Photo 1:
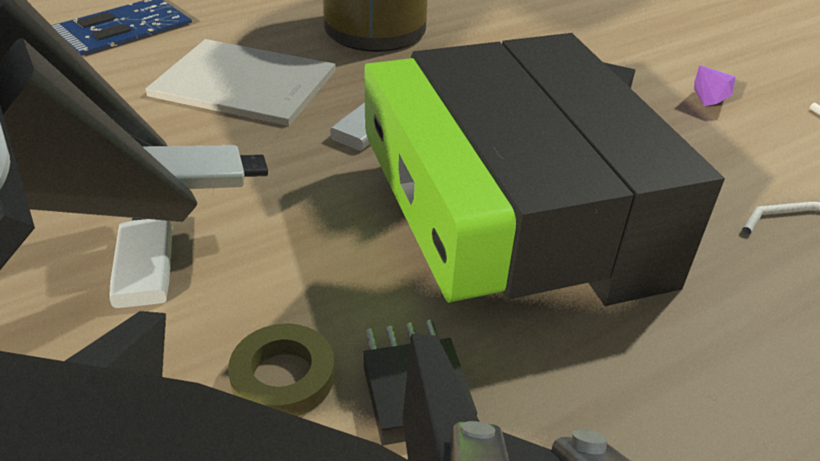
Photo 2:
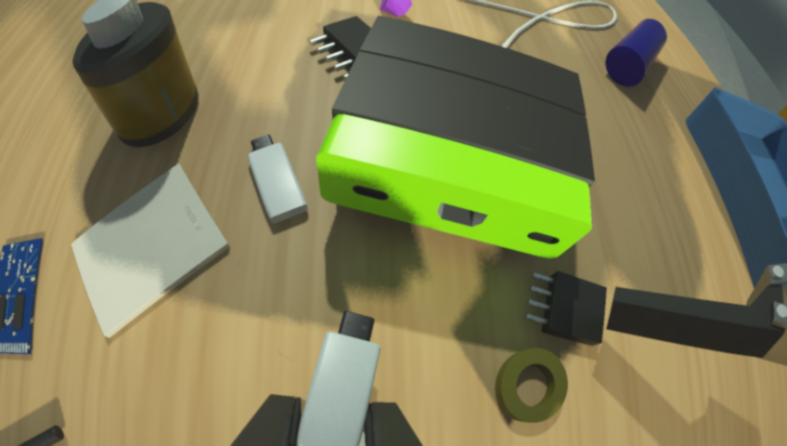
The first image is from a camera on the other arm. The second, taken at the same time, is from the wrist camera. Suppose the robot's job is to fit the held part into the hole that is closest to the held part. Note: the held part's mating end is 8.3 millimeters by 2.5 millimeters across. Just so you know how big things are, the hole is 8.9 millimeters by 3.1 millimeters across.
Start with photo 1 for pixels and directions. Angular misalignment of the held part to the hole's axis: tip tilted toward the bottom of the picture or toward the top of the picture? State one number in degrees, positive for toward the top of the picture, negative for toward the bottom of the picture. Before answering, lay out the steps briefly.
Tip at [265, 165]
20 mm back along its center line: [190, 167]
If it were straight, that would be at [191, 176]
The difference has a component of 9.1 px toward the top of the picture
At about 3.75 px/mm, that's 9.1 / 3.75 = 2.4 mm
Its rear end leans asin(2.4 / 20) = 7° that way, so its tip points toward the bottom of the picture
Answer: -7
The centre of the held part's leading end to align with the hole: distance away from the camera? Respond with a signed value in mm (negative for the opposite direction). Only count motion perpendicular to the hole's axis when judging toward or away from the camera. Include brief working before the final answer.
Photo 1: tip at [265, 165], hole at [378, 128]
Photo 2: tip at [359, 315], hole at [370, 192]
Let g be the gap along the axis, d the offset away from photo 1's camera, and s the offset downward in photo 1
s ≈ 5.9 mm
In photo 1 it looks 32.4 mm out along the axis: 0.97 g + 0.23 d = 32.4
In photo 2 it looks 6.2 mm across the axis (right is positive): -0.77 d + 0.64 s = 6.2
Solving: g = 34.1 mm, d = -3.1 mm
Answer: 3.1
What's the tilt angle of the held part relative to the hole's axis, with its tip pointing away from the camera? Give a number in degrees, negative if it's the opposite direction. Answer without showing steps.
6
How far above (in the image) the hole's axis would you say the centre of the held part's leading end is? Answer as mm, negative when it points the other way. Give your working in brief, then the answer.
Tip at [265, 165], hole at [378, 128]
Gap along the axis ≈ 34.1 mm
Pushed straight in, it lands at [384, 147]
Its miss has a component of 20.4 px toward the bottom of the picture
Scale that way ≈ 3.47 px/mm
Offset = 20.4 / 3.47 = 5.9 mm
Answer: -5.9
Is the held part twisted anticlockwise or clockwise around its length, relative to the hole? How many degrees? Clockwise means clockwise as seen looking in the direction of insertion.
Clockwise, 3°
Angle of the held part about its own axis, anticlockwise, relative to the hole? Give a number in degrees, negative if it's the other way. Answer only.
-3
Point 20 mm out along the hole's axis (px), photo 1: [311, 137]
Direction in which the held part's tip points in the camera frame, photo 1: [0.93, -0.06, 0.36]
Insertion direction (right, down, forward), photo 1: [0.95, -0.17, 0.25]
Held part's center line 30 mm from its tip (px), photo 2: [330, 429]
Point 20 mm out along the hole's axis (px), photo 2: [351, 255]
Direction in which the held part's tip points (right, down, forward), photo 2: [0.19, -0.78, 0.60]
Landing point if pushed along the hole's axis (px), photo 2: [389, 203]
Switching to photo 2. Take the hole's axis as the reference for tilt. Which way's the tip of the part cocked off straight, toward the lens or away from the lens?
Away
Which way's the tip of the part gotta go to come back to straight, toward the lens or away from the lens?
Toward
